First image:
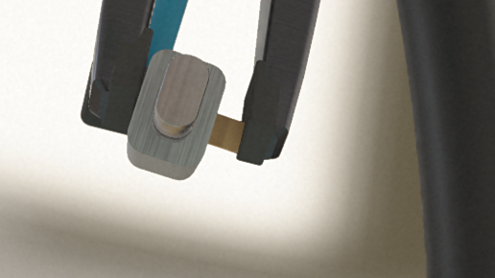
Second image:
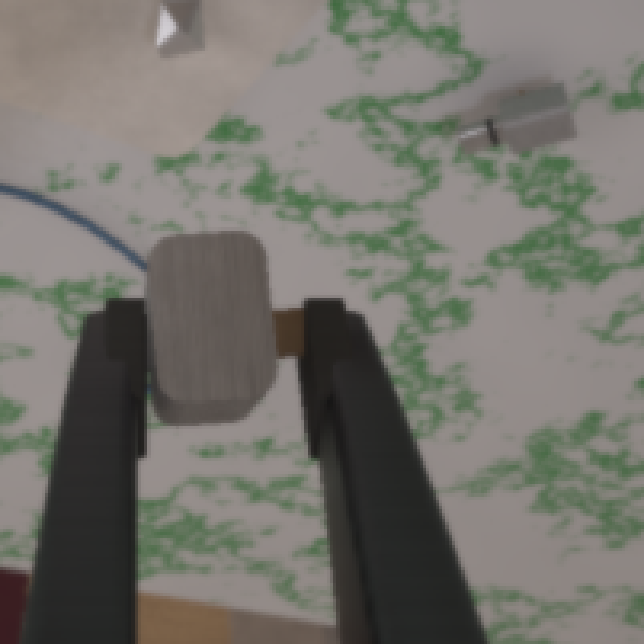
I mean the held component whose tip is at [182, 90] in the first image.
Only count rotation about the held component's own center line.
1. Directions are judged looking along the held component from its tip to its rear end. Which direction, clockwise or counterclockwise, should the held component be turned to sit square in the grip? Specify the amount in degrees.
4.7° counterclockwise
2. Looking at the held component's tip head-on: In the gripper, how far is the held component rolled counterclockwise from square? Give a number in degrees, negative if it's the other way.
-4.7
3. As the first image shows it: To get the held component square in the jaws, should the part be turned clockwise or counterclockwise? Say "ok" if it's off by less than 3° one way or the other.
Counterclockwise
